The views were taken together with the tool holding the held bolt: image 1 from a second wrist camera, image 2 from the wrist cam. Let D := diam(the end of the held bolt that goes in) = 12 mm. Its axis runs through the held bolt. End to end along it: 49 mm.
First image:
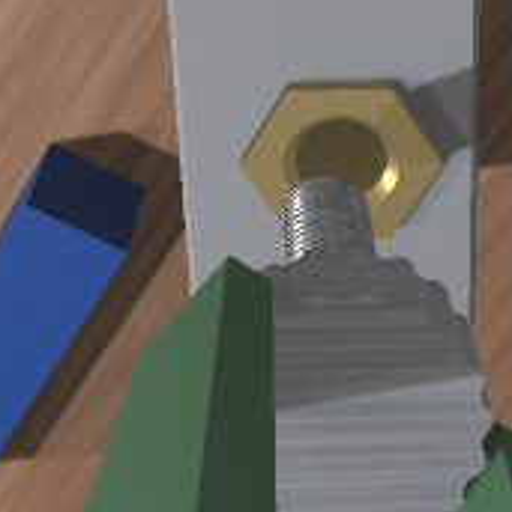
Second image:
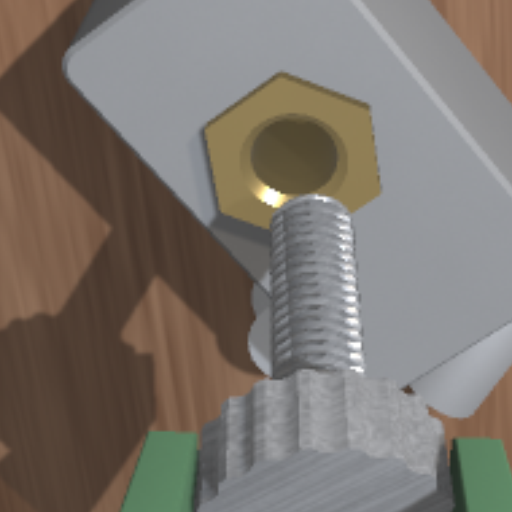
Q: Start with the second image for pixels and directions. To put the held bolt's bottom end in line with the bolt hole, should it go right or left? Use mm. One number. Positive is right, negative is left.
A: -3.2
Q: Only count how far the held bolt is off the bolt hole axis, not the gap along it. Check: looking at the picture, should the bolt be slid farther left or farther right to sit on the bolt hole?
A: Farther left
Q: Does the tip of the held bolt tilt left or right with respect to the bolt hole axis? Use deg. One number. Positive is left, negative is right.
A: 3.9
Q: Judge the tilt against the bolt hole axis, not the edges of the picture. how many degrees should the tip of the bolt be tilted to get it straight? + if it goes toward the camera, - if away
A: -11.1°
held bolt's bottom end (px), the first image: (324, 215)
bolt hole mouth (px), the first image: (340, 165)
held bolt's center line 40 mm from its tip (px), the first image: (340, 379)
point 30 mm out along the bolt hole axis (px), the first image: (336, 303)
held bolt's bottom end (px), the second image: (311, 223)
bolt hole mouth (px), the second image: (293, 162)
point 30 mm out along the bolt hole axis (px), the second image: (284, 273)
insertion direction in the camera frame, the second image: [0.00, -0.38, 0.93]
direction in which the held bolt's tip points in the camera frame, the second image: [-0.06, -0.55, 0.83]
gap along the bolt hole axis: 15.8 mm
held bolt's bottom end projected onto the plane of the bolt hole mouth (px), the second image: (314, 169)
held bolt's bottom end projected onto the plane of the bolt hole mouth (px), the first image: (327, 148)
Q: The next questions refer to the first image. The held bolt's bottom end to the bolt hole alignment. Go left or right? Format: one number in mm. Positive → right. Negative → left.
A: 2.0
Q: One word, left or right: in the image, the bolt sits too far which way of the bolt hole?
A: left
